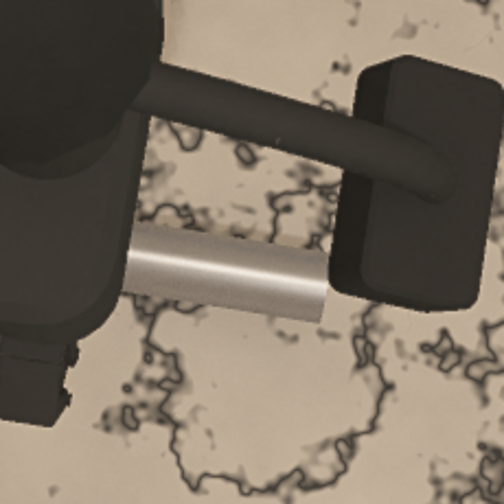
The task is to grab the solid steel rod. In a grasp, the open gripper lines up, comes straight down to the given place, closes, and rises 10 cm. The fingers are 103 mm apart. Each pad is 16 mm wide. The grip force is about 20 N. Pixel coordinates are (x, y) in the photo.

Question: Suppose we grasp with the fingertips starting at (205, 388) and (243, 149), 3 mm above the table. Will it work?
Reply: Yes.
